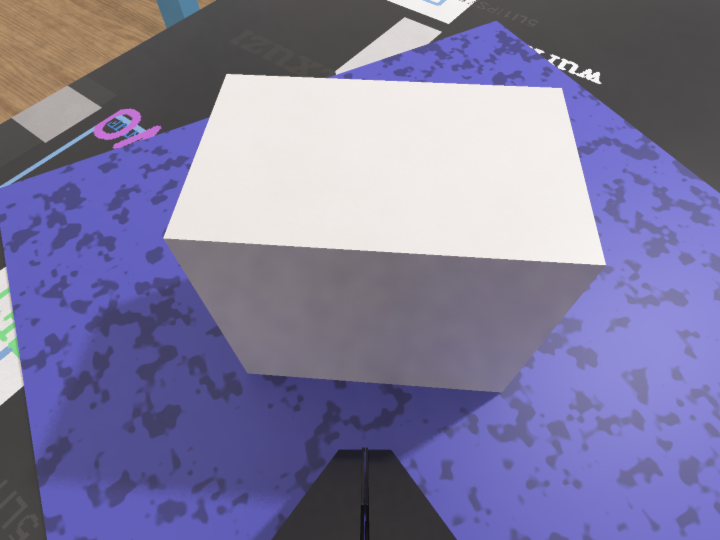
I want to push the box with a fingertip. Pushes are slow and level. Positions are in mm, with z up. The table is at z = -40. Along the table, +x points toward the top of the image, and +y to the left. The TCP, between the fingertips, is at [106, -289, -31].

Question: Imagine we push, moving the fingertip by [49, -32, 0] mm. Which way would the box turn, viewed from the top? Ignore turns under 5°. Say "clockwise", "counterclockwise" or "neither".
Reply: counterclockwise

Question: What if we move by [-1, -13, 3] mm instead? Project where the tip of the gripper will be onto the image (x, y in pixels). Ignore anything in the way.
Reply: [413, 462]

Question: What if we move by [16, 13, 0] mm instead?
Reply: [322, 403]
